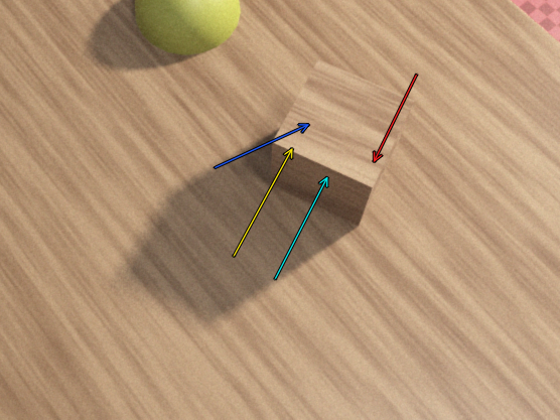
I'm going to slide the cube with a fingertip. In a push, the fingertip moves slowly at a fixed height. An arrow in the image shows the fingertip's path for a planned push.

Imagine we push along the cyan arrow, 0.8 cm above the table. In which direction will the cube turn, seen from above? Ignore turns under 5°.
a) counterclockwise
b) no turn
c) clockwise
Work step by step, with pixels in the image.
The push goes from (275, 278) to (327, 177).
In the image, it goes mostly up.
The center of mass is at (339, 145). Projected to the push's height, it's at (335, 159).
The push's line passes through the center of mass.
Pushing up, through the center of mass, slides it with almost no turn.
Answer: b
